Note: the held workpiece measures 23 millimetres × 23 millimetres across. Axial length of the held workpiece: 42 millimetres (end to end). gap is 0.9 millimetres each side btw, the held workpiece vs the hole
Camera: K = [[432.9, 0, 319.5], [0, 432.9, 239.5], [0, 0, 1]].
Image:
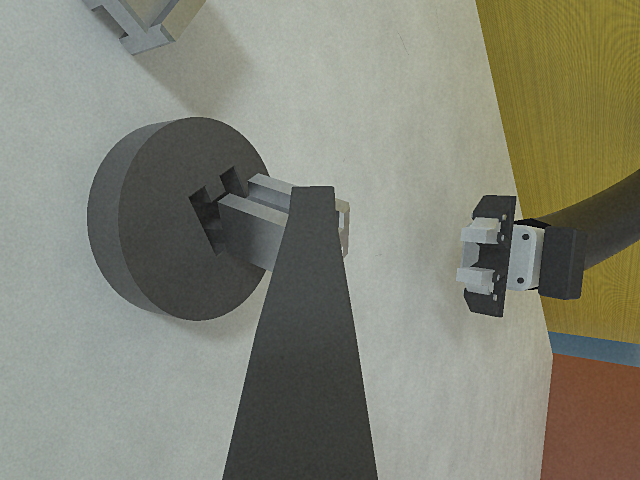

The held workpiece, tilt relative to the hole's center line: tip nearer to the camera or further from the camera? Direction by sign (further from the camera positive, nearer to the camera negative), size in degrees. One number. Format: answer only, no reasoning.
-7
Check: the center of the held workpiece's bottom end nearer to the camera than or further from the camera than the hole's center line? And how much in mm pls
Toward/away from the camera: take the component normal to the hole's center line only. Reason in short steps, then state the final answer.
Tip at [240, 211], hole at [226, 210]
Gap along the axis ≈ 3.7 mm
Pushed straight in, it lands at [233, 211]
Its miss has a component of 7.1 px further from the camera
Scale that way ≈ 1.92 px/mm
Offset = 7.1 / 1.92 = 3.7 mm
Final answer: 3.7 mm further
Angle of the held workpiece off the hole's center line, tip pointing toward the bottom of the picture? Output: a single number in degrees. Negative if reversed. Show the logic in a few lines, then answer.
Tip at [240, 211]
20 mm back along its center line: [283, 227]
If it were straight, that would be at [280, 212]
The difference has a component of 15.8 px toward the bottom of the picture
At about 2.79 px/mm, that's 15.8 / 2.79 = 5.7 mm
Its tail end leans asin(5.7 / 20) = 17° that way, so its tip points toward the top of the picture
Final answer: -17
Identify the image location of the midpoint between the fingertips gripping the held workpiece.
[313, 225]
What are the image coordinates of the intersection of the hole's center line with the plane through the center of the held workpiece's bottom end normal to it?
[233, 210]
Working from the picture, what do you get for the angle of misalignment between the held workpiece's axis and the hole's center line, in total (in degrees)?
18
